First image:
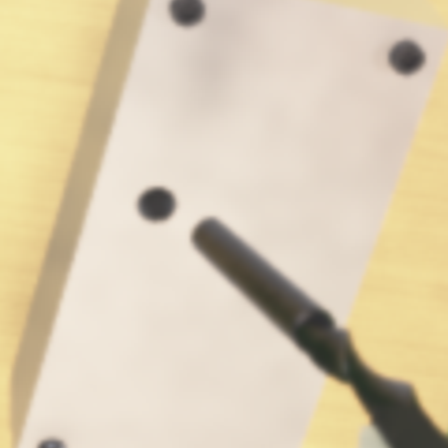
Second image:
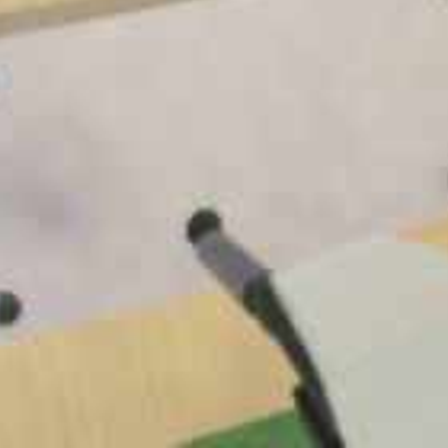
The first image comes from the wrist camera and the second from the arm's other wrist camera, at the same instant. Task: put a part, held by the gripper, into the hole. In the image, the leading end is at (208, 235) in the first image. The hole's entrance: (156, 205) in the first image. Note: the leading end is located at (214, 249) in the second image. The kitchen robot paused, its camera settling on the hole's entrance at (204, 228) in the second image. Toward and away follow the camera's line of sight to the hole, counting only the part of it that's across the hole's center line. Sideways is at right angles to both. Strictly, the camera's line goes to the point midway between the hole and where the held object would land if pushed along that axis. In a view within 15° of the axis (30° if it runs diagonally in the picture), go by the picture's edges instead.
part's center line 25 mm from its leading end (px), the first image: (281, 301)
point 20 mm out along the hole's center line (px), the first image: (173, 283)
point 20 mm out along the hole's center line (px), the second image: (270, 258)
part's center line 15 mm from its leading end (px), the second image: (234, 268)
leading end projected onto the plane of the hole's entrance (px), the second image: (155, 221)
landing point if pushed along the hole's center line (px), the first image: (189, 165)
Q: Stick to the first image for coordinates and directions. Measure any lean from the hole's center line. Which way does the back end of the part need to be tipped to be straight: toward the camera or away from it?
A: The back end needs to be tipped away from the camera.
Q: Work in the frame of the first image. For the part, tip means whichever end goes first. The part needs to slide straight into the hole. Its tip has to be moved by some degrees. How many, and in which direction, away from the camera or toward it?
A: 12 degrees, toward the camera.
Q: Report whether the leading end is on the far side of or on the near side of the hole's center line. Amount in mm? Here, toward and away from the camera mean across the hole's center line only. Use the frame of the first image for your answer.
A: 5.5 mm to the near side
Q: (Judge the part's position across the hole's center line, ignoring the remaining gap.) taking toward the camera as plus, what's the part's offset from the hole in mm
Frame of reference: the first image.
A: +5.5 mm
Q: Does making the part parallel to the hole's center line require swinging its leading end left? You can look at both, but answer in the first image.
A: no
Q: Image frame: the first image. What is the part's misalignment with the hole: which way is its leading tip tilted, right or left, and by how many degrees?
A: Left, 15 degrees
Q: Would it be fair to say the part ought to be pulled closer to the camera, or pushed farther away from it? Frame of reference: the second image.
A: pushed
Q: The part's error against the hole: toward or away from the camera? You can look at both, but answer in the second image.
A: Toward
